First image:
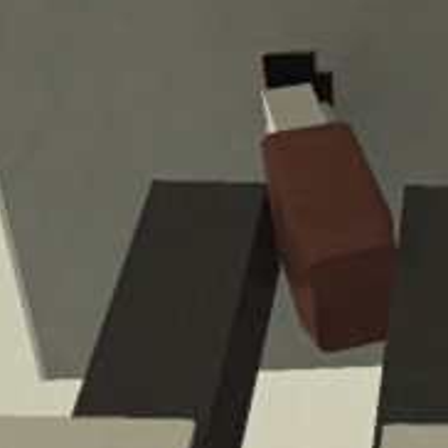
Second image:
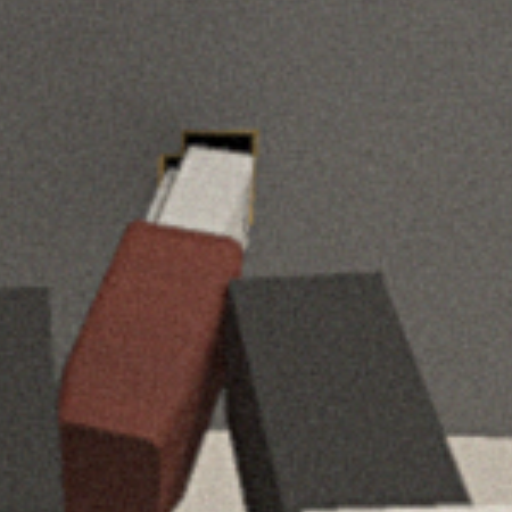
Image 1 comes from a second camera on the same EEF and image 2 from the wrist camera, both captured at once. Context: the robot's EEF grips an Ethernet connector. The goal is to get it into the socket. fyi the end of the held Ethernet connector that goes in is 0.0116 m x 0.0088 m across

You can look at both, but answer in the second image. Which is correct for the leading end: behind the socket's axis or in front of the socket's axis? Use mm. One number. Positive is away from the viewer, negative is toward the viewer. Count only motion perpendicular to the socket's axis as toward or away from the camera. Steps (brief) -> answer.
The second image: leading end at (219, 194), socket at (217, 178)
The first image: leading end at (289, 123), socket at (291, 91)
Let g be the gap along the axis, d the offset away from the second image's camera, and s the offset to the right in the second image
s ≈ 0.2 mm
In the second image it looks 1.7 mm out along the axis: 0.62 g + 0.79 d = 1.7
In the first image it looks 4.4 mm out along the axis: 0.48 g - 0.83 d + 0.27 s = 4.4
Solving: g = 5.4 mm, d = -2.1 mm
Final answer: -2.1
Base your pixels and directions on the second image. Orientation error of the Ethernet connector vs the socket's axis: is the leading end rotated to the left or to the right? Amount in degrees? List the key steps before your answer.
Leading end at (219, 194)
30 mm back along its center line: (142, 389)
If it were straight, that would be at (228, 399)
The difference has a component of 85.4 px to the left
At about 10.93 px/mm, that's 85.4 / 10.93 = 7.8 mm
Its rear end leans asin(7.8 / 30) = 15° that way, so its leading end points to the right
Final answer: right, 15°
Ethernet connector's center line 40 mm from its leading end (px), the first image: (353, 290)
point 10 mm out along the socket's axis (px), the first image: (285, 126)
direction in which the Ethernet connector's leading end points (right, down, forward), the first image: [-0.32, -0.48, 0.82]
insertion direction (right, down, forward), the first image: [-0.06, -0.50, 0.86]
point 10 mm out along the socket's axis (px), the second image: (219, 238)
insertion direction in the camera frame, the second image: [0.10, -0.70, 0.71]
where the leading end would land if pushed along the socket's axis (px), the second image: (218, 162)
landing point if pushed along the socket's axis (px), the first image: (292, 104)
